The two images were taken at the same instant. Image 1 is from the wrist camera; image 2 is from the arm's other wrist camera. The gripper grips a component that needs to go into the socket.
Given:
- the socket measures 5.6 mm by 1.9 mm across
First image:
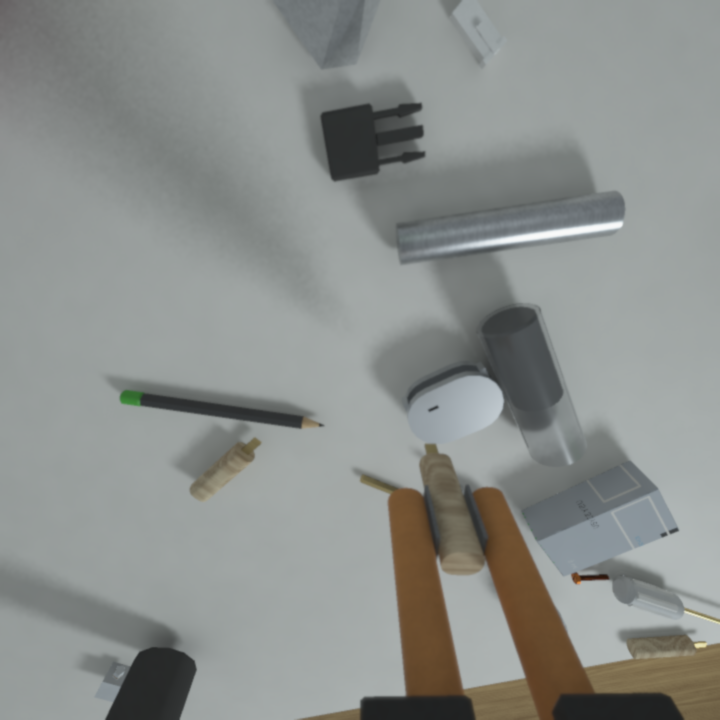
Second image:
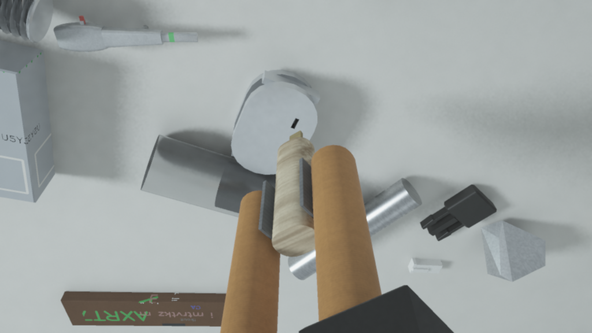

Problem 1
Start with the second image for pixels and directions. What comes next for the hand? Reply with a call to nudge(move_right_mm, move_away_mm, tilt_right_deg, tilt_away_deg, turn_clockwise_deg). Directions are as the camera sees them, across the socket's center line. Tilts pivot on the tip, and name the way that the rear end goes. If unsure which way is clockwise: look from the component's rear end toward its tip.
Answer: nudge(-0.2, 7.9, 2, 1, -33)
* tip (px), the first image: (430,444)
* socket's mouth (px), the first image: (433,408)
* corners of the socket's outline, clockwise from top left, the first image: (427,409), (437,405), (439,407), (429,412)
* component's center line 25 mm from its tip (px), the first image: (441,486)
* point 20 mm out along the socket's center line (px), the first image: (441,432)
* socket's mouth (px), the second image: (294,123)
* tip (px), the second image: (296,134)
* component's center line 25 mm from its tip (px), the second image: (296,172)
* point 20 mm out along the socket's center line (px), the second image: (296,149)
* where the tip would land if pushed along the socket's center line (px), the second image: (294,108)
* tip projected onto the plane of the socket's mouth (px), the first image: (423,419)
